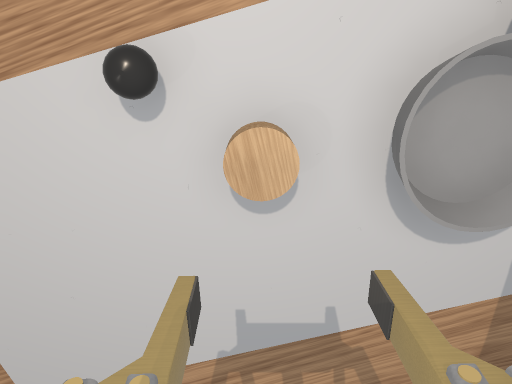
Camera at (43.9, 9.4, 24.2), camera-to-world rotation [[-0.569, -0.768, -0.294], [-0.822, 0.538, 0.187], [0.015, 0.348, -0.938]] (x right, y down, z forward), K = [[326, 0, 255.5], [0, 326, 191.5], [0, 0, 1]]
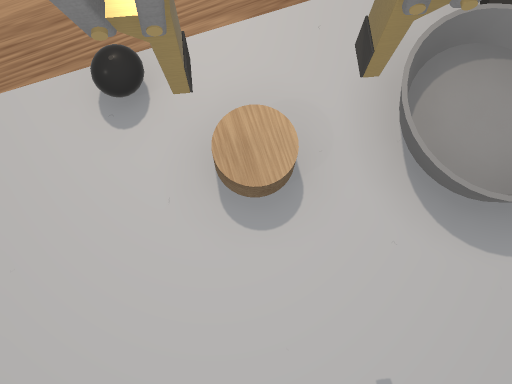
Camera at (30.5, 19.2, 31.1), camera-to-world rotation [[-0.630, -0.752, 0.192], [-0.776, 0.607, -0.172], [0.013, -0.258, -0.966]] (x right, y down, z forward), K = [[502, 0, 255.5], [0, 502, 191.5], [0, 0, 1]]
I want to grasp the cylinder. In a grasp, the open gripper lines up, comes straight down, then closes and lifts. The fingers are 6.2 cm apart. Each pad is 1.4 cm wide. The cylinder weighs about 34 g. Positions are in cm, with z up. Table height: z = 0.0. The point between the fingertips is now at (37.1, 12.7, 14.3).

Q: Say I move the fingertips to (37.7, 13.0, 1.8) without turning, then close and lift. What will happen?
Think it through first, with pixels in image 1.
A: Open fingertips: (216, 177) and (302, 174)
Their height above the table: 1.8 cm
Way in: clear.
The fingers overlap it by 0.8 cm from their tips.
Width at the pads: 5.1 cm
Once gripped, the pads press on it about 5° from head-on.
Weight: about 34 g
Center of mass: (260, 160), 1.0 cm horizontally from the middle of where it's gripped
The pads can hold that.
Answer: It's held firmly, and lifts cleanly.

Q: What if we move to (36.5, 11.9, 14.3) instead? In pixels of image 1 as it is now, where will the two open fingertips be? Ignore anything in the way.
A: (226, 292) and (395, 287)

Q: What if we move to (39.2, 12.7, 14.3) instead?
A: (162, 250) and (341, 245)

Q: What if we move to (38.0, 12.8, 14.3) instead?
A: (181, 277) and (354, 271)

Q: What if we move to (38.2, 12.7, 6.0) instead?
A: (208, 190) and (313, 187)
